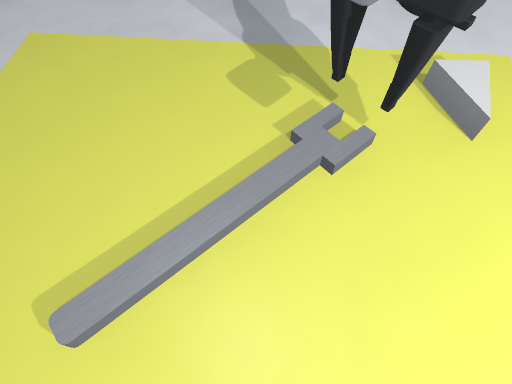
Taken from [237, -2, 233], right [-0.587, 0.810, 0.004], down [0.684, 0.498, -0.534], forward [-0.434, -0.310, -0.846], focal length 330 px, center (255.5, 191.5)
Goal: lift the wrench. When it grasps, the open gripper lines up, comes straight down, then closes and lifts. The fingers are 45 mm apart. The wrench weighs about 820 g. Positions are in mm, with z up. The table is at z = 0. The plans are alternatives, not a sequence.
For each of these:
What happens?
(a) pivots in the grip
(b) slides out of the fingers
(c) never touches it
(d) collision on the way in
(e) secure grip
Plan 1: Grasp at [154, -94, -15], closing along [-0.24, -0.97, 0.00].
d
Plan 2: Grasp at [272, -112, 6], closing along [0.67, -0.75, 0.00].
b
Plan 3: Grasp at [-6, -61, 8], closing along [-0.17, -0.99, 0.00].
c
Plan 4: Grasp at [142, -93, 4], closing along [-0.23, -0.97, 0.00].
e
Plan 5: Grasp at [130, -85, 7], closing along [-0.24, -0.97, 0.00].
e
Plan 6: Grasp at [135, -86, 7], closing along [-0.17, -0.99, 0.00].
e
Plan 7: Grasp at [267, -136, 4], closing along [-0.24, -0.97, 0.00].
d
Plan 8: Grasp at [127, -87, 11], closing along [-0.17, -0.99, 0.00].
e
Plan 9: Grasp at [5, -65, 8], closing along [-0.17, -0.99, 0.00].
d
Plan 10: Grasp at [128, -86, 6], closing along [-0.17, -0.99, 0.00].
e
